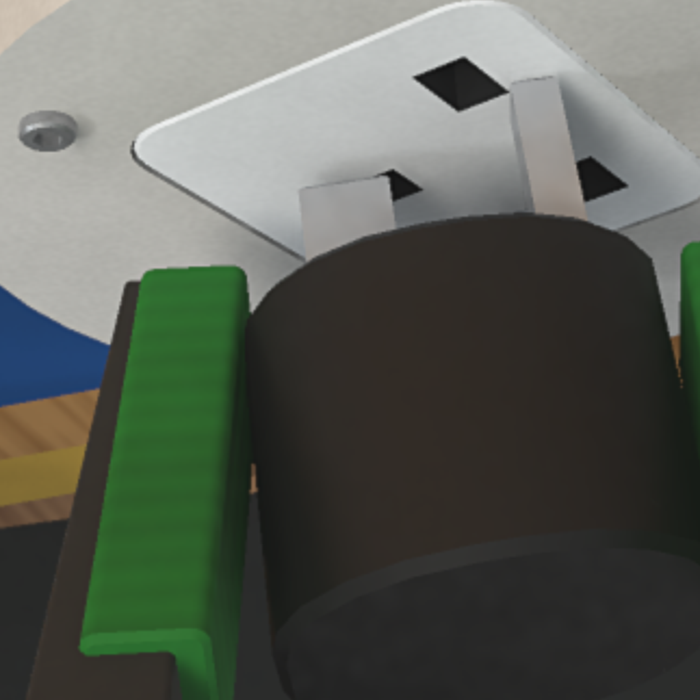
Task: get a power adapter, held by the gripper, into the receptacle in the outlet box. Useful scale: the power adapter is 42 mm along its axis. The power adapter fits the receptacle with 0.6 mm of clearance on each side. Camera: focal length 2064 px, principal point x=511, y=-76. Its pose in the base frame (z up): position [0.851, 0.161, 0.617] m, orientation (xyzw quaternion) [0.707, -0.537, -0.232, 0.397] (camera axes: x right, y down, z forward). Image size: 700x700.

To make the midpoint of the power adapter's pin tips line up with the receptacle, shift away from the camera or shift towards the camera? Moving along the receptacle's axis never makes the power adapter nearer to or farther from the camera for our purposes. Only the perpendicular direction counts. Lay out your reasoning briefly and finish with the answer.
Leading end at x=427, y=177, receptacle at x=435, y=169
Gap along the axis ≈ 1.4 mm
Pushed straight in, it lands at x=426, y=164
Its miss has a component of 5.8 px towards the camera
Scale that way ≈ 5.39 px/mm
Offset = 5.8 / 5.39 = 1.1 mm
Final answer: away
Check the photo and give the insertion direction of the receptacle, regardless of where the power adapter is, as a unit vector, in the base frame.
[0.00, 0.00, -1.00]
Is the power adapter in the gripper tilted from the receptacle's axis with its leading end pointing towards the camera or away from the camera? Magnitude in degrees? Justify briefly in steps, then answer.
If it were straight, the power adapter would be seen about 61° from end-on
It's seen about 60° from end-on
Its back end leans 61 - 60 = 1° towards the camera, so its leading end points away from the camera
Final answer: 1 deg away
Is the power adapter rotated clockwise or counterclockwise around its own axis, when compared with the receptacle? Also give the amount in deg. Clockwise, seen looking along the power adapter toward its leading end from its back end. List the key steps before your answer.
Across its leading end, its midline runs from x=299, y=196 to x=554, y=158
Matched to the receptacle, that would run from x=322, y=226 to x=537, y=127
So it's rolled about 30° clockwise
Final answer: 30 deg clockwise
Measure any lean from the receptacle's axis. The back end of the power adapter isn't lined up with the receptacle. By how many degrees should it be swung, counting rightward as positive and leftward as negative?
-4°
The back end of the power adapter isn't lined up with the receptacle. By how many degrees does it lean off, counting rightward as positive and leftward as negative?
+4°
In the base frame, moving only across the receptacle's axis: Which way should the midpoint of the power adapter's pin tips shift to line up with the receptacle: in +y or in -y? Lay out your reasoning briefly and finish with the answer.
Move right ≈ 0.8 mm, along [0.33, -0.95, 0.00]
Move away from the camera ≈ 1.1 mm, along [-0.95, -0.33, 0.00]
y: 0.8 × -0.95 + 1.1 × -0.33 = -1.1 mm
Final answer: -y
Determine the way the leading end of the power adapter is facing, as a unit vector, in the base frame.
[-0.05, 0.05, -1.00]
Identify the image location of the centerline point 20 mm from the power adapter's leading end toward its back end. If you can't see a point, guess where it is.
x=461, y=382
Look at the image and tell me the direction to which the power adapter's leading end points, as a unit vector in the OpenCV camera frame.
[-0.16, -0.78, 0.60]
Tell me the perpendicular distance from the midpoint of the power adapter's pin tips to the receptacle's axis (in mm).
1.3
